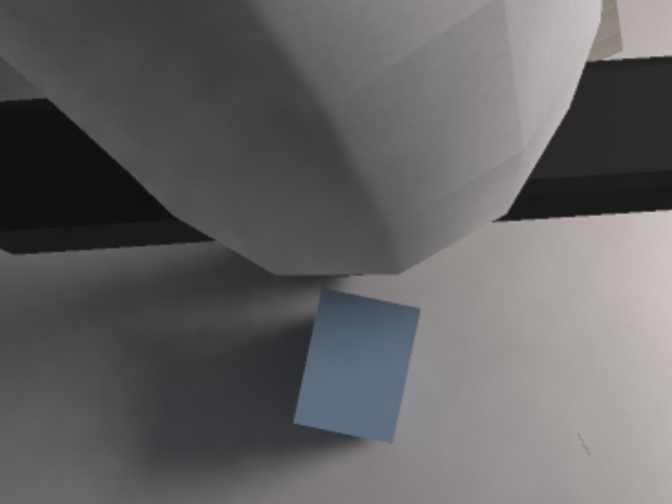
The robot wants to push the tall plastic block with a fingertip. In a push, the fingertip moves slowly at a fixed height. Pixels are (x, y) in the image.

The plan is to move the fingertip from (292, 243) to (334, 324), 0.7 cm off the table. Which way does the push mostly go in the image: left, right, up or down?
down

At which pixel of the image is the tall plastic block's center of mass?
(357, 369)

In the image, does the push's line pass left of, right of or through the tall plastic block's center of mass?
Through it

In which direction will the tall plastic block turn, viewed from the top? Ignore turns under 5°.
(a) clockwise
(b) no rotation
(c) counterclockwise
b
